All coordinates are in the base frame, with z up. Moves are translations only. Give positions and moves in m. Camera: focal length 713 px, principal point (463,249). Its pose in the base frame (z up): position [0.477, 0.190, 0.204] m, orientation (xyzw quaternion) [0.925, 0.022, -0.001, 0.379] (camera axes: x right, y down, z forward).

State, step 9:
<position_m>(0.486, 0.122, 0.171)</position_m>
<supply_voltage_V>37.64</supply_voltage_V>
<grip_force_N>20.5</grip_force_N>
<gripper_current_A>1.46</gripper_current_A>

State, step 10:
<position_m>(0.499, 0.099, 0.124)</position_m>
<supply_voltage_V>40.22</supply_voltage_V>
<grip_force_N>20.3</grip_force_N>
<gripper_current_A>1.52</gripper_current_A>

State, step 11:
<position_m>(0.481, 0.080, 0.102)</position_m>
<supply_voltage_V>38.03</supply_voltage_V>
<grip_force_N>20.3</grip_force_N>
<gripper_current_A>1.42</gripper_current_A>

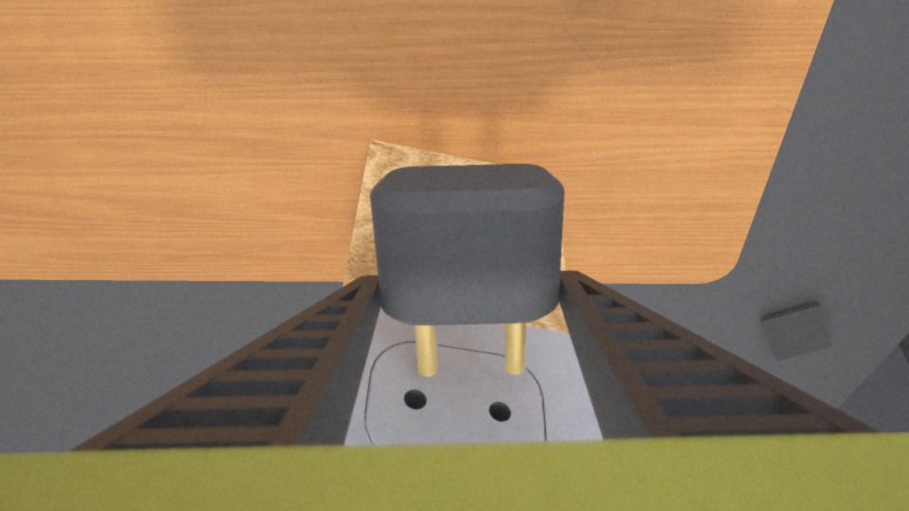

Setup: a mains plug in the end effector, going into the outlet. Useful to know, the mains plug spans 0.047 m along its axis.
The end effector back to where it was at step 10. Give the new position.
(0.499, 0.099, 0.124)
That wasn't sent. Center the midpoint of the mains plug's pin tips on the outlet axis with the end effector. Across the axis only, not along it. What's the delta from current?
(-0.002, 0.000, 0.006)
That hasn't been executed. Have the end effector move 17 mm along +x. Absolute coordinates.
(0.498, 0.080, 0.102)
